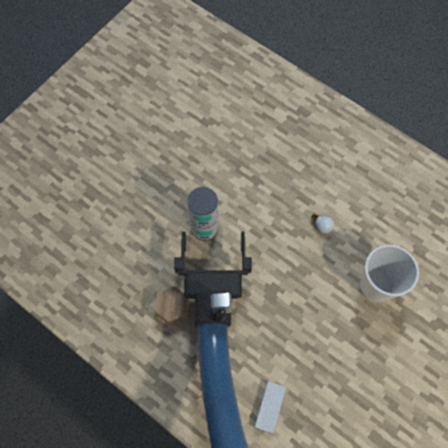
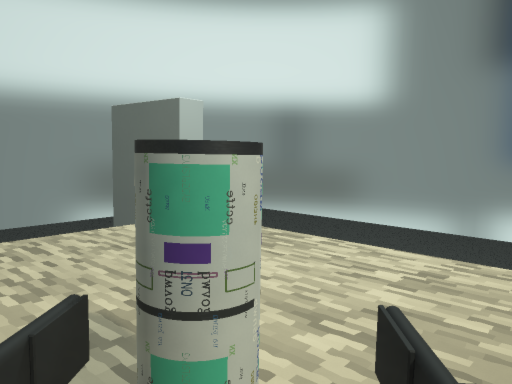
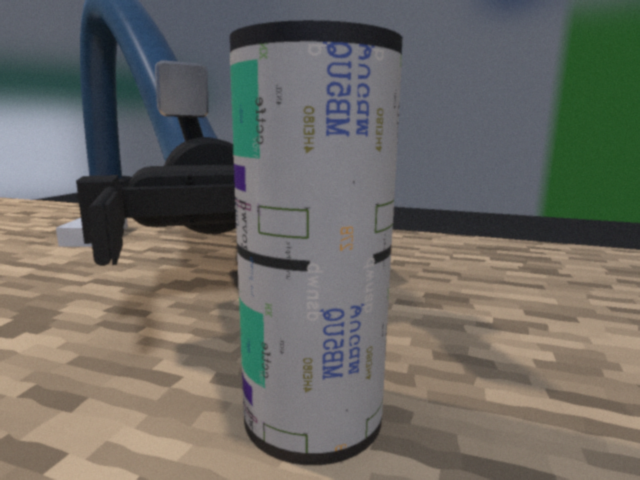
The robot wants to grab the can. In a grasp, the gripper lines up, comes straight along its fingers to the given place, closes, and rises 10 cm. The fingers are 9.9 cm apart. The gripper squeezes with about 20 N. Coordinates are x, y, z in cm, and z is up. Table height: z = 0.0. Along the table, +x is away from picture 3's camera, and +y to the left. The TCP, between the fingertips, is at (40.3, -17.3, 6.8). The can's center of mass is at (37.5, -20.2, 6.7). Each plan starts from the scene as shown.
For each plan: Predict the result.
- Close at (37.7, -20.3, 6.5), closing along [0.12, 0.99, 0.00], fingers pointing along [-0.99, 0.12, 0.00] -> The body of the gripper hits the hexagonal block on the way in.
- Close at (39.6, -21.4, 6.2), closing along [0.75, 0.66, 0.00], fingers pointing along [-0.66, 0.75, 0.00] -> A finger catches its edge, and pushes it aside.
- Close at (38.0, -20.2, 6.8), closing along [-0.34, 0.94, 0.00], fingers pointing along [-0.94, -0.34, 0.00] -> It's held firmly, and lifts cleanly.
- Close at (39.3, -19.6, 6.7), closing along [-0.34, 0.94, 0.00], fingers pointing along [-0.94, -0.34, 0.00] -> It slips out as the fingers close.
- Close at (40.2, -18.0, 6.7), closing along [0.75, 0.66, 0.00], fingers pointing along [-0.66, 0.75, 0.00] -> A finger hits the can on the way in.
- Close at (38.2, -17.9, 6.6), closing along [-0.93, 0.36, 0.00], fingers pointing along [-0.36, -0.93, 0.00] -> A finger catches its edge, and pushes it aside.
